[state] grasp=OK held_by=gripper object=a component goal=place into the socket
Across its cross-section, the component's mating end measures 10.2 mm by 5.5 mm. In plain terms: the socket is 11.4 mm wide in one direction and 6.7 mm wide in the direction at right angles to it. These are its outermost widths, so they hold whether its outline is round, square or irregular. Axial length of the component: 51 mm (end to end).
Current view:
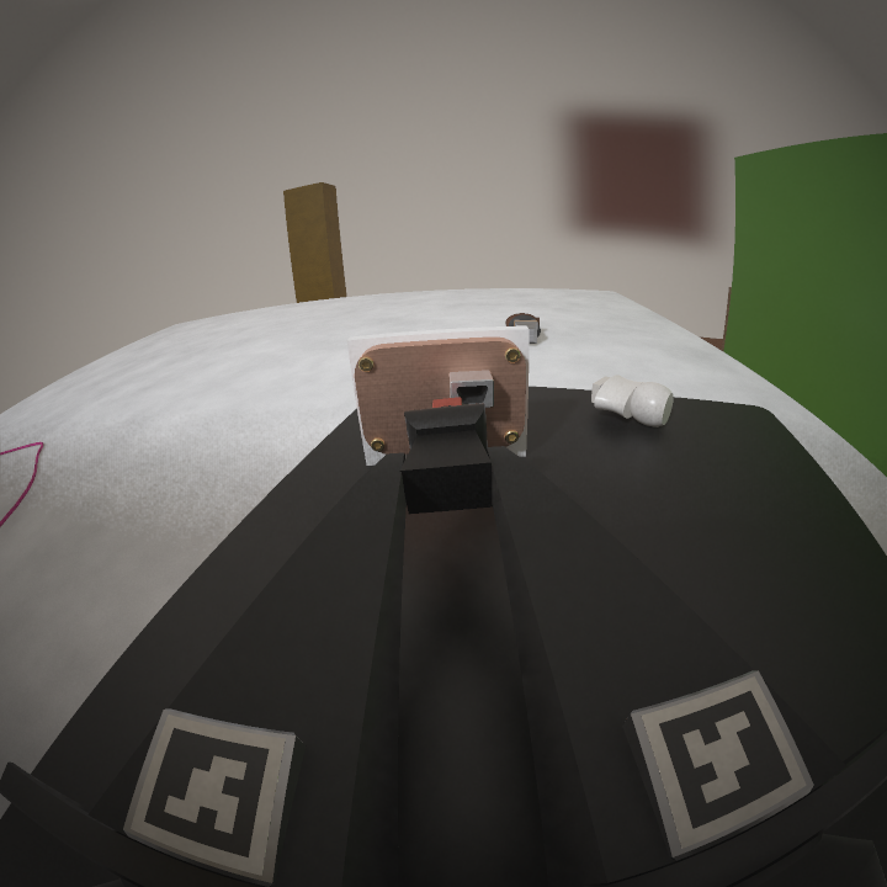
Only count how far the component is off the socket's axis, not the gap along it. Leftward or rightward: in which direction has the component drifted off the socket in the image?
Leftward
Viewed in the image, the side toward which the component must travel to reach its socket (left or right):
Right
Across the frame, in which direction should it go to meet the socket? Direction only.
right
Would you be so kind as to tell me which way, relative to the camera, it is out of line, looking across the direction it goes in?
Away from the camera
